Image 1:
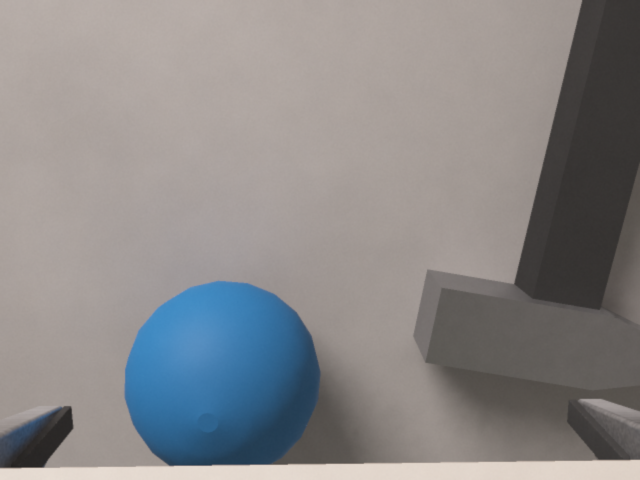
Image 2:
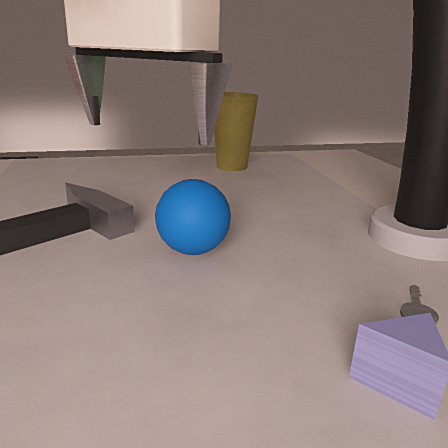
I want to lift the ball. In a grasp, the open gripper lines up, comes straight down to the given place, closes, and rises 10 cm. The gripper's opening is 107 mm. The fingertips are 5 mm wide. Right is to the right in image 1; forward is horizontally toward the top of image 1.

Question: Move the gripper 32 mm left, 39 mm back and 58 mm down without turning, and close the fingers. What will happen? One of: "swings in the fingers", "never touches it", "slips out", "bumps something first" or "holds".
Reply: slips out
